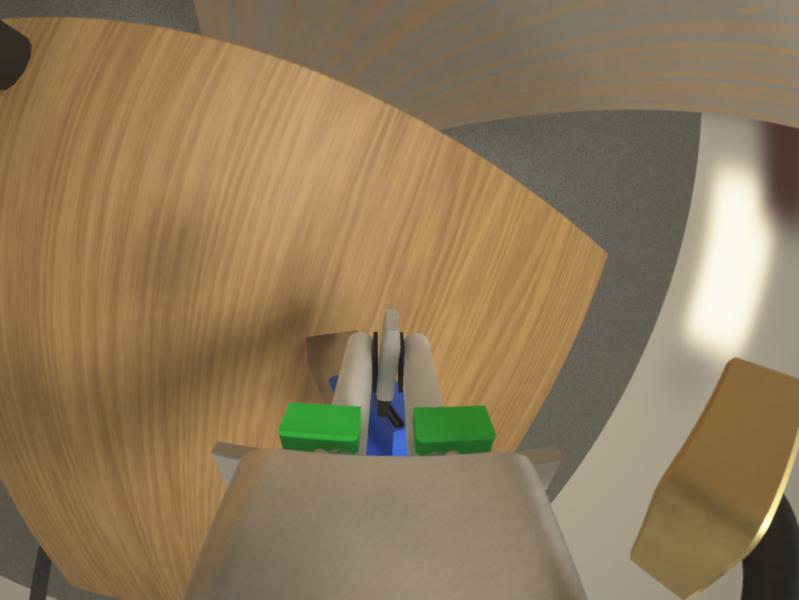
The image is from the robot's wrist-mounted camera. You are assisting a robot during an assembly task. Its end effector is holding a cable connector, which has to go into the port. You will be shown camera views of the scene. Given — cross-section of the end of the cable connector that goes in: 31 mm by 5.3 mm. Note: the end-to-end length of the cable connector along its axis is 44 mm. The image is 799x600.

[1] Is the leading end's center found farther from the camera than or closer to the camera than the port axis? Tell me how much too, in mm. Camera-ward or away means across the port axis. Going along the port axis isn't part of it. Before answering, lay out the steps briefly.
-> Leading end at (382, 398), port at (387, 408)
Gap along the axis ≈ 6.5 mm
Pushed straight in, it lands at (382, 408)
Its miss has a component of 0.2 px farther from the camera
Scale that way ≈ 1.2 px/mm
Offset = 0.2 / 1.2 = 0.2 mm
Final answer: farther, 0.2 mm
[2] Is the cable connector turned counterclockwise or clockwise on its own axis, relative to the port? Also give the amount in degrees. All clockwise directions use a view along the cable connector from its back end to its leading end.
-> clockwise, 24 deg
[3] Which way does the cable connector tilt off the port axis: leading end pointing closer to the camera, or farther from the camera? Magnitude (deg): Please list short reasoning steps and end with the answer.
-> If it were straight, the cable connector would be seen about 52° from end-on
It's seen about 54° from end-on
Its back end leans 54 - 52 = 2° farther from the camera, so its leading end points closer to the camera
Final answer: closer, 2 deg
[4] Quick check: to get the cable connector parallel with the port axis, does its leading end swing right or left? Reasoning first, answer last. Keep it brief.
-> Leading end at (382, 398)
30 mm back along its center line: (389, 347)
If it were straight, that would be at (384, 347)
The difference has a component of 4.5 px right
At about 2.14 px/mm, that's 4.5 / 2.14 = 2.1 mm
Its back end leans asin(2.1 / 30) = 4° that way, so its leading end points left
Final answer: right
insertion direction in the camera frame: [-0.05, 0.94, 0.34]
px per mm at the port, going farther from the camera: 1.2
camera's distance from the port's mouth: 17.0 cm
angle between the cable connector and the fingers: 92 deg
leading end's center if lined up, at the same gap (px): (388, 399)
